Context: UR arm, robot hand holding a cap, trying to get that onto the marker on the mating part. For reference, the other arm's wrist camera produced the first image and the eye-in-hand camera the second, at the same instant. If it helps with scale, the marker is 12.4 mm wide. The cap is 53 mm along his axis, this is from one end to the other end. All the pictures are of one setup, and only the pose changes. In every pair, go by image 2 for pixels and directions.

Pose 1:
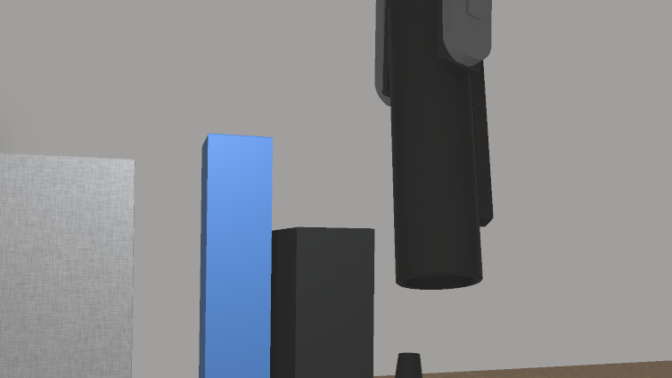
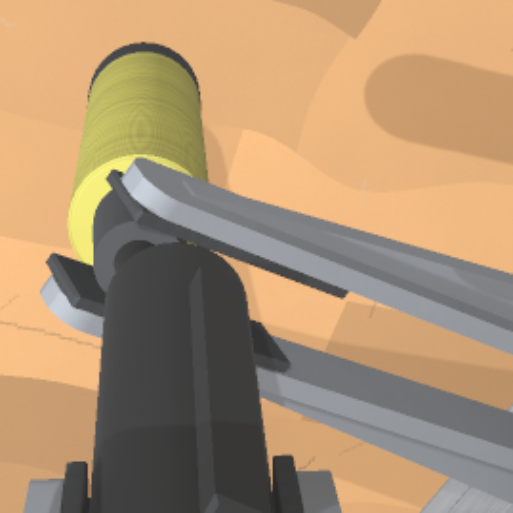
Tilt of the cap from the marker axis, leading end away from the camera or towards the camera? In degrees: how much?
4° towards
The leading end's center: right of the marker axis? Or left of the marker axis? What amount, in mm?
4.2 mm right
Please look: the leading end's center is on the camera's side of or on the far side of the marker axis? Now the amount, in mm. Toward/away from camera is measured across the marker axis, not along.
3.2 mm to the camera's side

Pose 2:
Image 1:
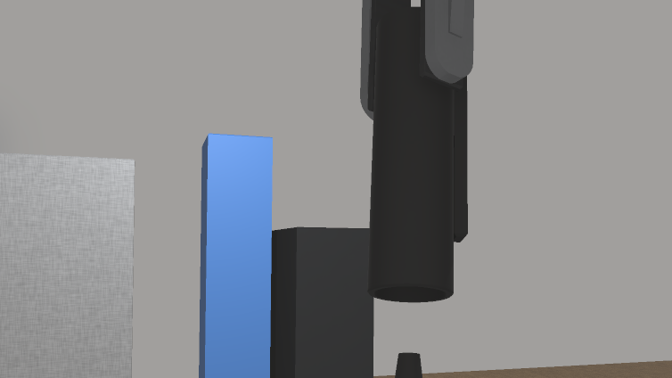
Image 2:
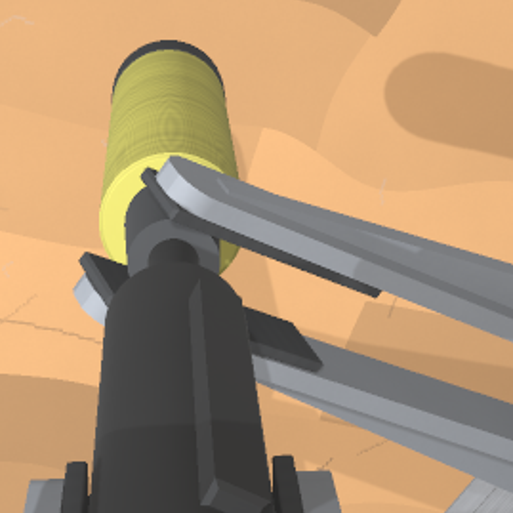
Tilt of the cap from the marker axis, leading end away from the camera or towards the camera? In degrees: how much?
0°
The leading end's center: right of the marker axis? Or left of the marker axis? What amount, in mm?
0.0 mm
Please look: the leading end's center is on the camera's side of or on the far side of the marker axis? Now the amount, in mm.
0.0 mm

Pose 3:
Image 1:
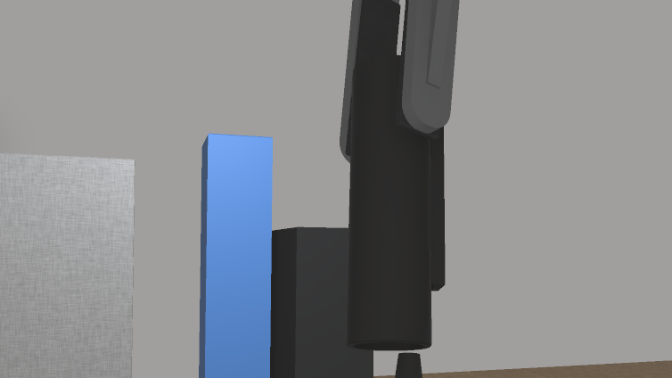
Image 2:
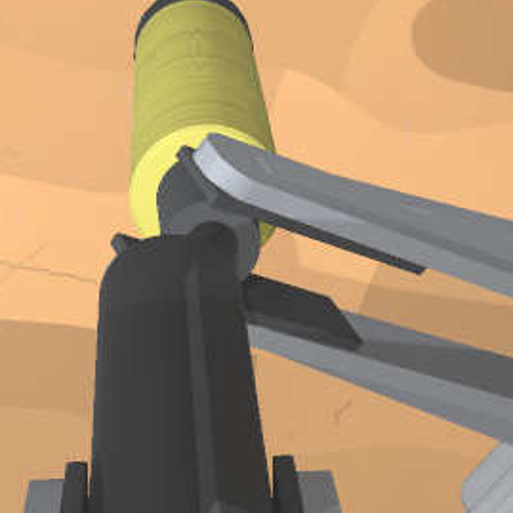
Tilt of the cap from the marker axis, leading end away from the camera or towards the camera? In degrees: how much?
2° towards
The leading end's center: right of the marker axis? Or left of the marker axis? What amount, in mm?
4.8 mm left
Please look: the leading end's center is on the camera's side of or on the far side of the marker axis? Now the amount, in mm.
0.9 mm to the far side

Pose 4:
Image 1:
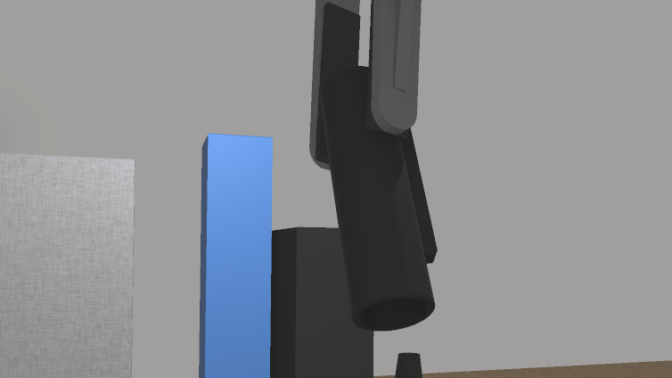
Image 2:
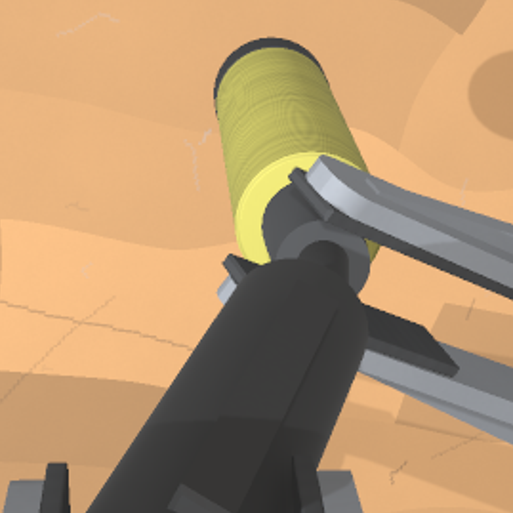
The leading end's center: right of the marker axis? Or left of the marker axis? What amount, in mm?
4.4 mm left

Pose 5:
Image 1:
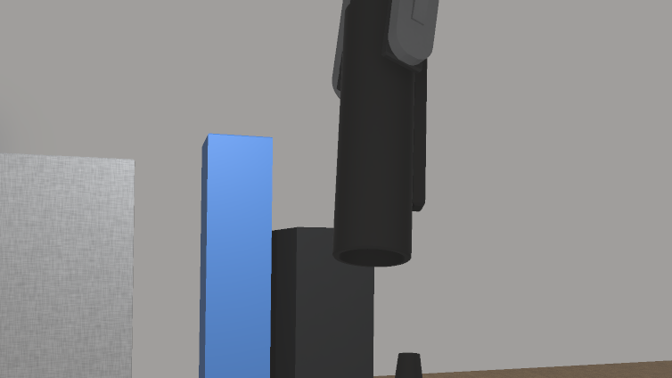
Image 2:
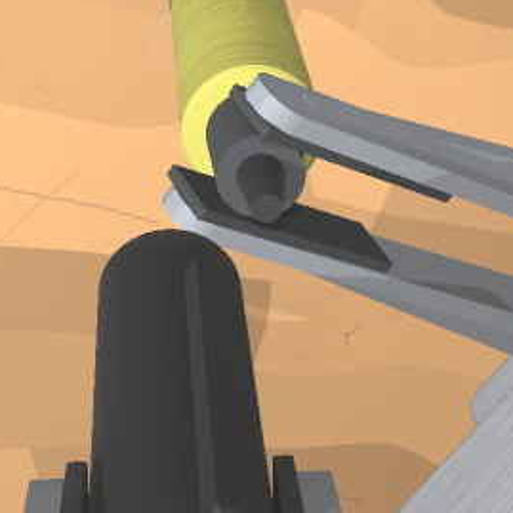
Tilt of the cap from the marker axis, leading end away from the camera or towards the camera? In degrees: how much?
0°
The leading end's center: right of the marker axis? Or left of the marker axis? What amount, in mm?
11.9 mm left
